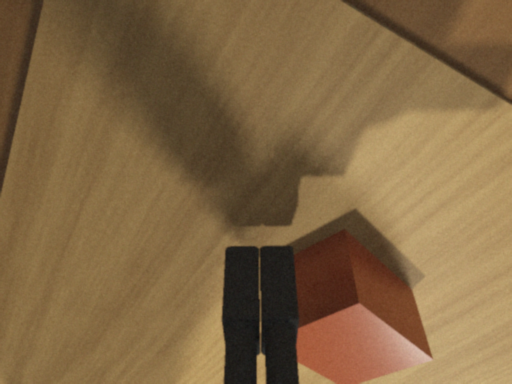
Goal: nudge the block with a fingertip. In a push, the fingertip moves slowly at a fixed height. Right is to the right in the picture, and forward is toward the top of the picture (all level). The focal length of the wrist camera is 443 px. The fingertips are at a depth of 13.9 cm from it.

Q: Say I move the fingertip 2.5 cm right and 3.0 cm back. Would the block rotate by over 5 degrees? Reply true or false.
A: false
